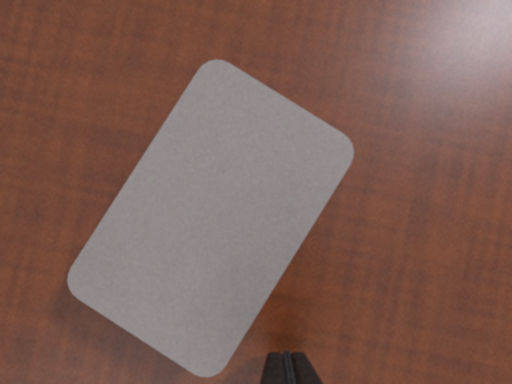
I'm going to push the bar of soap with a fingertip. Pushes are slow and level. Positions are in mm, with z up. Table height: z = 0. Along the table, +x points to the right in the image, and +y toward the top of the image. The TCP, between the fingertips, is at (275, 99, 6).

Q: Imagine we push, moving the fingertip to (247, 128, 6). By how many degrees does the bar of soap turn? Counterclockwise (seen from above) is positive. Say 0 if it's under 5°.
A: -23

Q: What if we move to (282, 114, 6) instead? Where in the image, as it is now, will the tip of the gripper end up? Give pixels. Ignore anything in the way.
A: (306, 319)

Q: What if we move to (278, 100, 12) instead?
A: (296, 366)

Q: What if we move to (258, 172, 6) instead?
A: (239, 158)
